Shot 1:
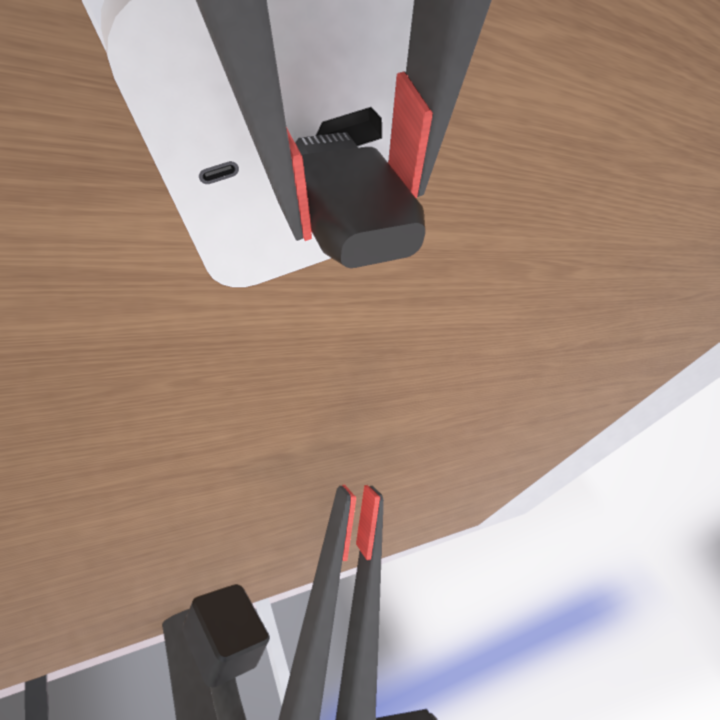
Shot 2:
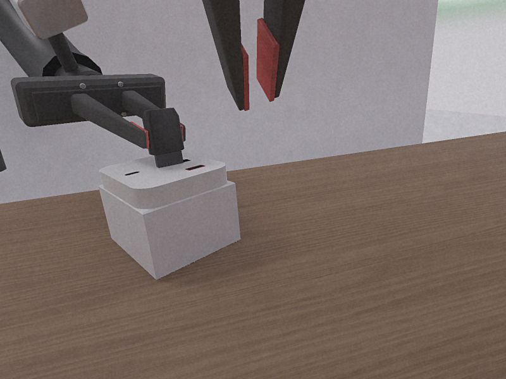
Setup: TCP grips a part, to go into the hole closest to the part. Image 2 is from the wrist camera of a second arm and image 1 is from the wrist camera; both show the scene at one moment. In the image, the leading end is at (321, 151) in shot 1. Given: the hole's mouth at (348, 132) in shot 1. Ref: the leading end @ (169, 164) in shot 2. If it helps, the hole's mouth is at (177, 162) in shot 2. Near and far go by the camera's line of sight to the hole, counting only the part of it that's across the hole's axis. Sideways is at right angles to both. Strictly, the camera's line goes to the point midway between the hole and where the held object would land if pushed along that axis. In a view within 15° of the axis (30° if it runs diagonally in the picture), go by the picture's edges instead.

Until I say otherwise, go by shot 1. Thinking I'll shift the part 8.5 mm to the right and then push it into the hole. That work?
Not yet. Swing the part's tail end 2° away from the viewer, pivoting on its leading end. Turn it 11° anticlockwise, as seen from its tail end. Then make that move, and push it straight in.
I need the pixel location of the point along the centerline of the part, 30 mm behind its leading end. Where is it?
(366, 219)
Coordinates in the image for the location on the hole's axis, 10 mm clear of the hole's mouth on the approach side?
(363, 153)
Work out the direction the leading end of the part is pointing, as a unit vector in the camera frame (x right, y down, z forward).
[-0.37, -0.74, 0.56]
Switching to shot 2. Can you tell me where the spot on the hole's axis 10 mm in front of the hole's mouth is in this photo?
(175, 149)
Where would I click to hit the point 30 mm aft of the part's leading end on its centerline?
(161, 123)
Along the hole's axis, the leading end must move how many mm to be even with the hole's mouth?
0.4 mm
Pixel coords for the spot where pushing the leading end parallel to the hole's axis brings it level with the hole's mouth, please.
(169, 165)
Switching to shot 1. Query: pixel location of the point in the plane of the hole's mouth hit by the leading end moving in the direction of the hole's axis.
(321, 151)
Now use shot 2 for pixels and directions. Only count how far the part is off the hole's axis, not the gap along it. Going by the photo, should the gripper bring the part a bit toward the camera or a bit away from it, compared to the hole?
A bit away from the camera, 6.2 mm.
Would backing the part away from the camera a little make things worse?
No
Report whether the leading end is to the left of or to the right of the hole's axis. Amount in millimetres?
Left, 5.9 mm
